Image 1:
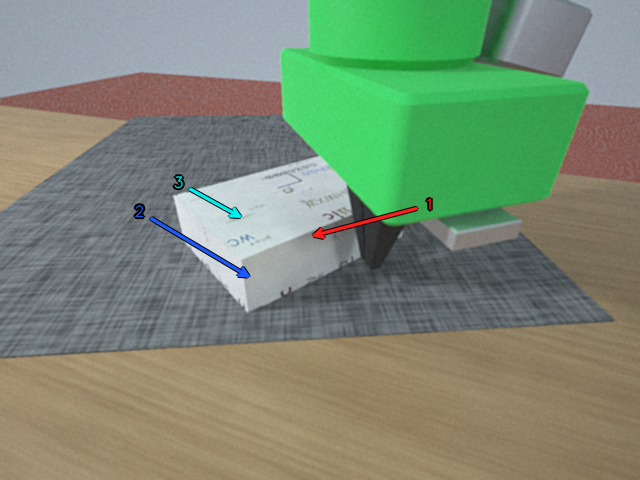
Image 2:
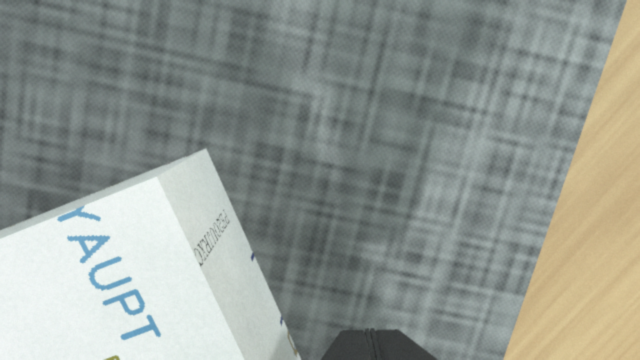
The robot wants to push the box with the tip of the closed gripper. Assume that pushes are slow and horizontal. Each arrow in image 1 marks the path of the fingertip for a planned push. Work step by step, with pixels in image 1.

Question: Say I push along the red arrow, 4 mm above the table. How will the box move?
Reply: Center of mass: [294, 217]
Path: [416, 208] to [314, 235]
Looking along the push, its line passes 8 mm left of the center of mass.
Pushing on the left turns it clockwise.
Answer: It slides, and turns clockwise by about 20° (seen from above).
